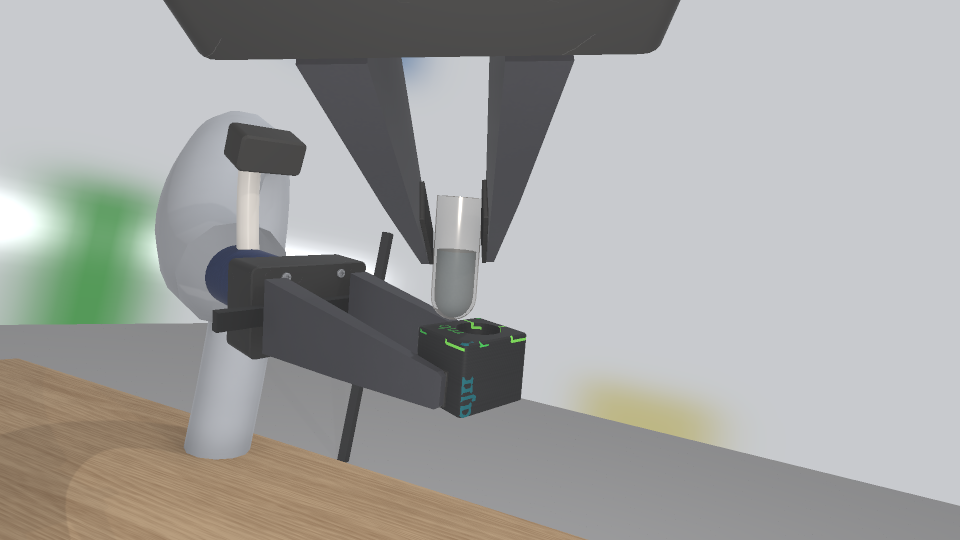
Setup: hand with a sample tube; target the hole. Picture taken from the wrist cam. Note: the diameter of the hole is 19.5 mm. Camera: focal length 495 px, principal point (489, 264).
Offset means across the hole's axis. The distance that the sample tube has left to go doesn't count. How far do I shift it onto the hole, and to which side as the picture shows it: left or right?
11.4 mm to the right

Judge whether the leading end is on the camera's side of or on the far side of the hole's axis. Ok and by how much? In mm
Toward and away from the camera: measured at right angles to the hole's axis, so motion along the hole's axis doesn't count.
camera's side, 0.8 mm
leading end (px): (452, 318)
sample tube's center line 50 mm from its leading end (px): (460, 197)
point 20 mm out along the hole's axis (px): (482, 281)
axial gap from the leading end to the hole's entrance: 3.6 mm
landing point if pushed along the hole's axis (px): (451, 327)
